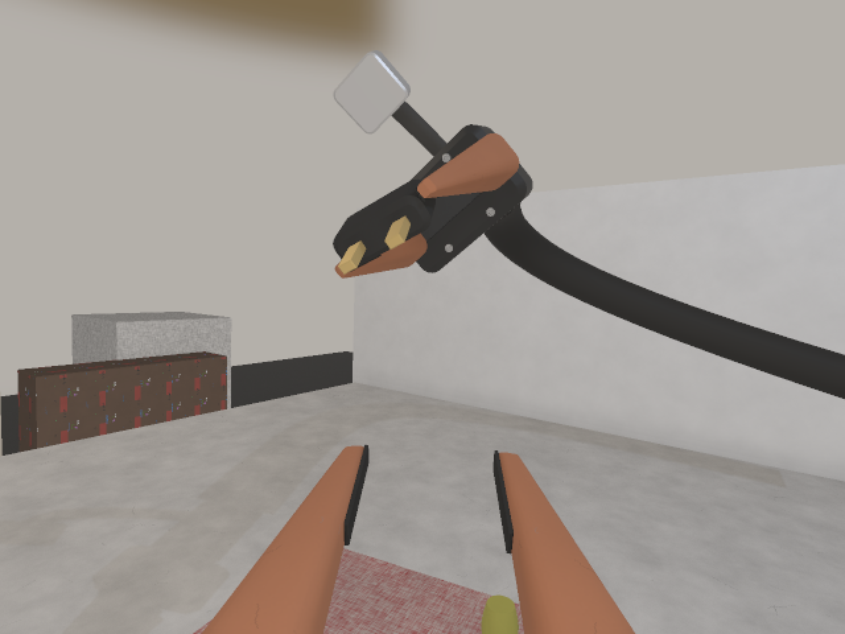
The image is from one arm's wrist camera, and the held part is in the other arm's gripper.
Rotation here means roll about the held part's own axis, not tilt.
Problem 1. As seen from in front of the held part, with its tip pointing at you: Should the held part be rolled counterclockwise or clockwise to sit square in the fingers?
counterclockwise
